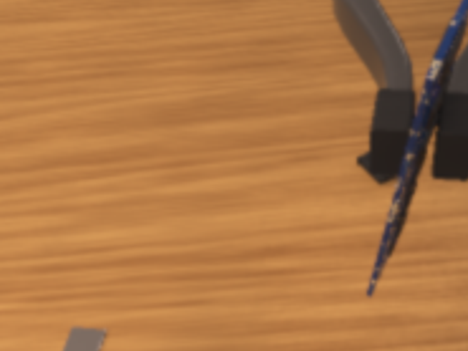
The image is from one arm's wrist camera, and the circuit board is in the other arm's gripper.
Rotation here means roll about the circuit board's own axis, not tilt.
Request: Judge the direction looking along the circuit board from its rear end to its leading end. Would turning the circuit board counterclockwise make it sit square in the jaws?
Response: No

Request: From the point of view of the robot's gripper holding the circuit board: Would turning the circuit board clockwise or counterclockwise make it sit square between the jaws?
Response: Clockwise

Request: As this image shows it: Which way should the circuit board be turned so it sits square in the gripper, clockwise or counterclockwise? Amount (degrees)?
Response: 7° counterclockwise

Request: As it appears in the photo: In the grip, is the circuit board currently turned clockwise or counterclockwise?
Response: Clockwise
